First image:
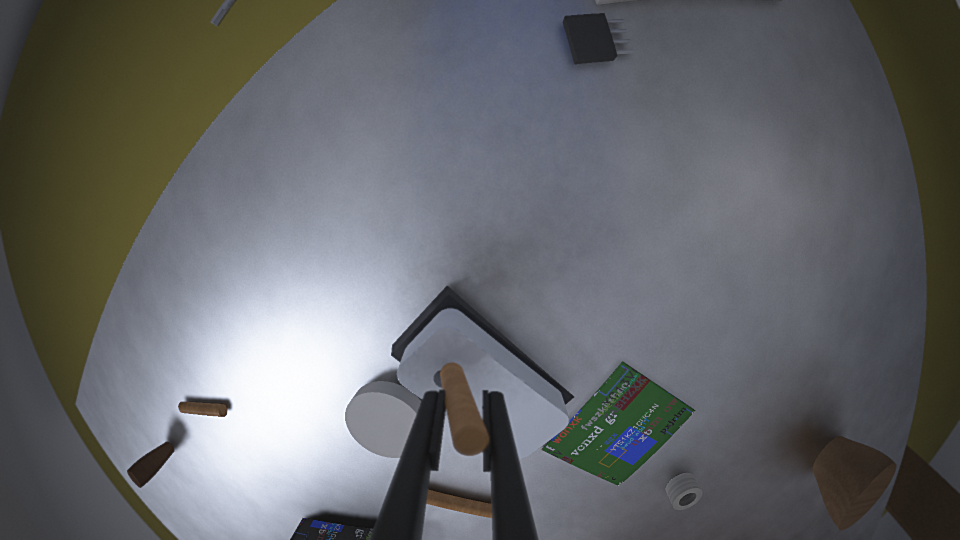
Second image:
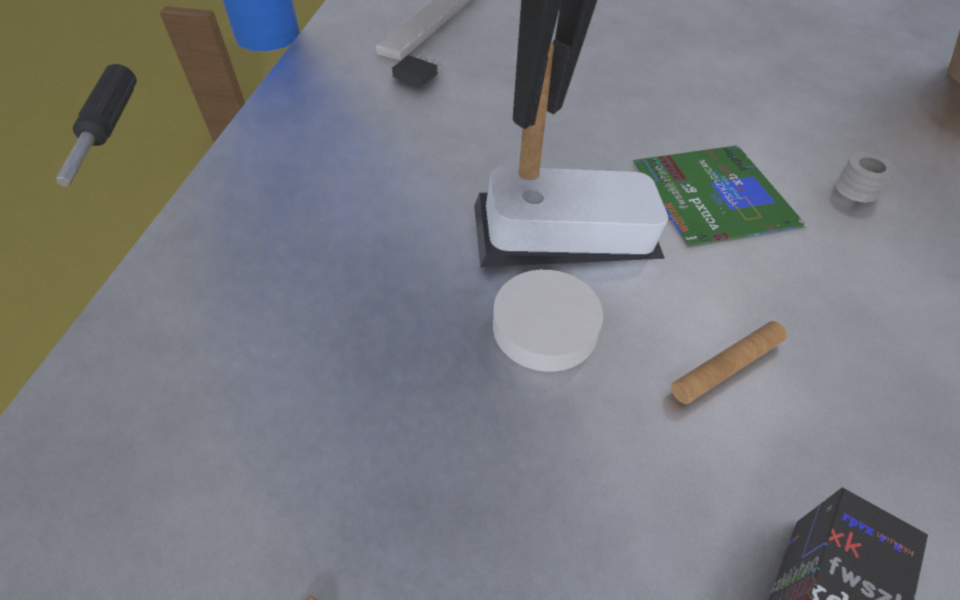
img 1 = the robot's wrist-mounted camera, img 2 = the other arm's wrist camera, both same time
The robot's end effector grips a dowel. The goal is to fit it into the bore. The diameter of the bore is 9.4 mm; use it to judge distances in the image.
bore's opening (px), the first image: (444, 379)
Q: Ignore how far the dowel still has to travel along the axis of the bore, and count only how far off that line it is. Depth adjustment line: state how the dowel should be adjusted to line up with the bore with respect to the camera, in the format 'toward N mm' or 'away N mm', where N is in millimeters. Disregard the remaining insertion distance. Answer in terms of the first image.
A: away 6.9 mm
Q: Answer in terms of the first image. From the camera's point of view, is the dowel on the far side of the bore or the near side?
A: The near side
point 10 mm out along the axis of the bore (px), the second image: (537, 178)
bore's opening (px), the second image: (532, 196)
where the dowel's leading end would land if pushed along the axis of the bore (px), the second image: (526, 186)
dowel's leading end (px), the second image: (528, 176)
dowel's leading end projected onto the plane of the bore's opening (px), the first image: (452, 365)
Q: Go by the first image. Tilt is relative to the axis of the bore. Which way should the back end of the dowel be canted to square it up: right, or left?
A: It should be canted left.
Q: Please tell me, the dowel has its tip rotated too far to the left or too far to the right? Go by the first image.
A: Too far to the left.
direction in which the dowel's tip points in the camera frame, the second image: [-0.05, 0.83, 0.56]
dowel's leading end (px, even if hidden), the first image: (451, 373)
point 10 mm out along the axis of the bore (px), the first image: (442, 393)
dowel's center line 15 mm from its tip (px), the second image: (532, 141)
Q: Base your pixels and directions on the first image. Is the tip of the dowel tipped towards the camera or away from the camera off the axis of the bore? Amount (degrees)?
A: away, 15°
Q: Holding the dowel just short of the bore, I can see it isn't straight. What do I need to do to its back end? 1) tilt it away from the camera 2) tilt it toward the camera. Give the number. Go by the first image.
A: 1
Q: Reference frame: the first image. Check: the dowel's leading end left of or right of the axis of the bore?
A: right
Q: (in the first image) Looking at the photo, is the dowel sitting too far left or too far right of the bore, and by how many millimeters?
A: Too far right, 2.3 mm
